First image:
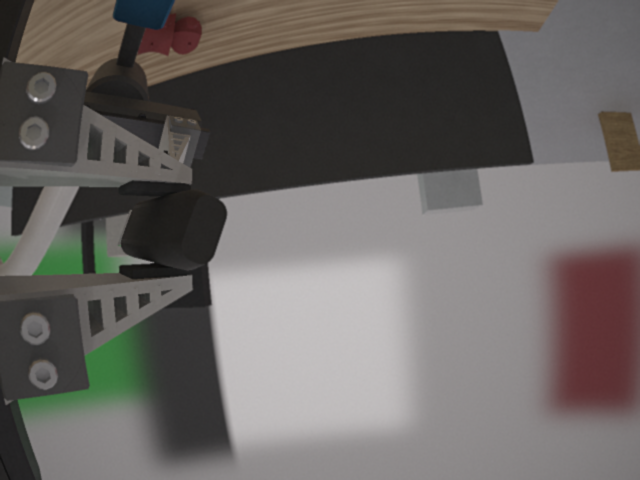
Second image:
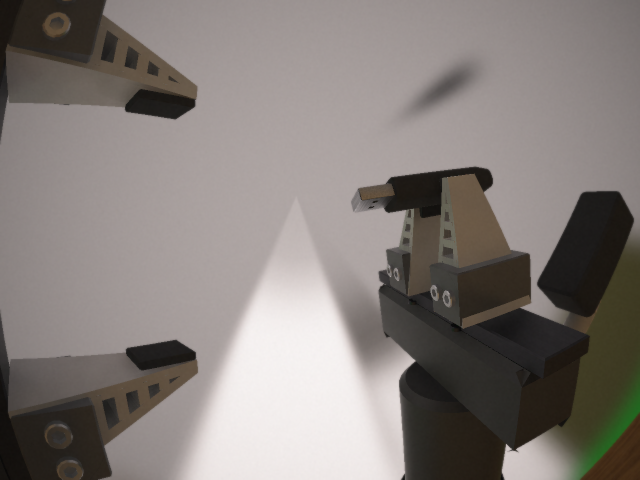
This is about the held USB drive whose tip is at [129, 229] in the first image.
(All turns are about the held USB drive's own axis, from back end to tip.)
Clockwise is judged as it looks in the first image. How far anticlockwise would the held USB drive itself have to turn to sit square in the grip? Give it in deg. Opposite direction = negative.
22
